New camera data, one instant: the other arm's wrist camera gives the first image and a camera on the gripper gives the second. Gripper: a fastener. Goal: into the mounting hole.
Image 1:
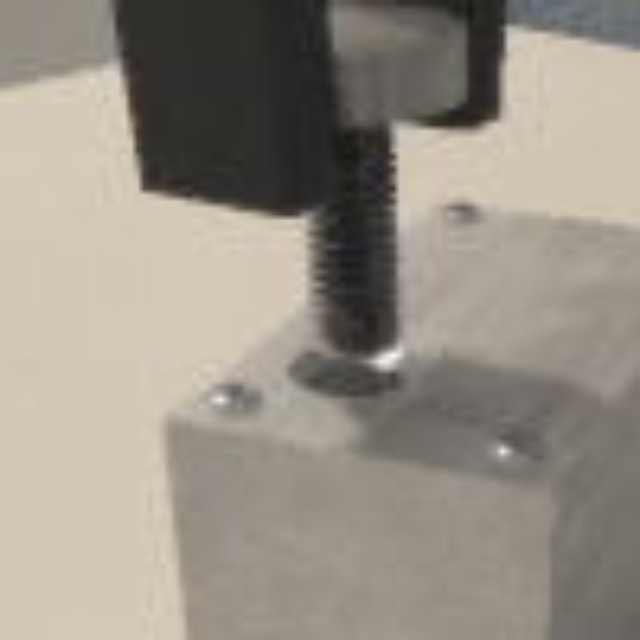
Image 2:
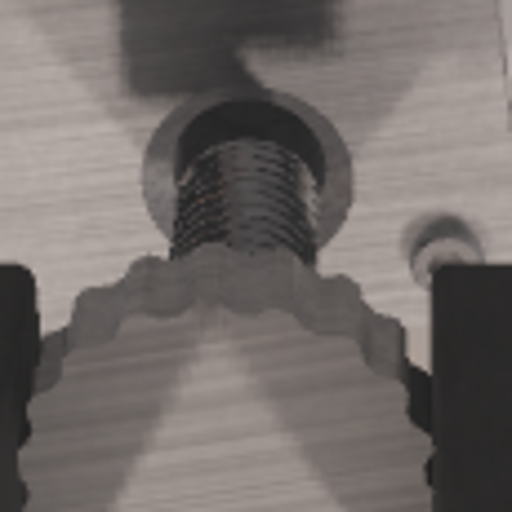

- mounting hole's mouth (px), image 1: (355, 368)
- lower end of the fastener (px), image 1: (355, 342)
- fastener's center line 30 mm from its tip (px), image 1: (344, 59)
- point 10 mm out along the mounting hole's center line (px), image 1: (352, 281)
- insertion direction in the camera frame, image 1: [0.00, 0.87, 0.50]
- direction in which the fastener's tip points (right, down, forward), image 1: [0.01, 0.87, 0.50]
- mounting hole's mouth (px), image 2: (247, 182)
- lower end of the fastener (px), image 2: (249, 200)
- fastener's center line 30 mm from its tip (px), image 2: (228, 451)
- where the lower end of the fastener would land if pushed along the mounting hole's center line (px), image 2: (251, 178)
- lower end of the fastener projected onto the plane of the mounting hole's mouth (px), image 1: (356, 369)
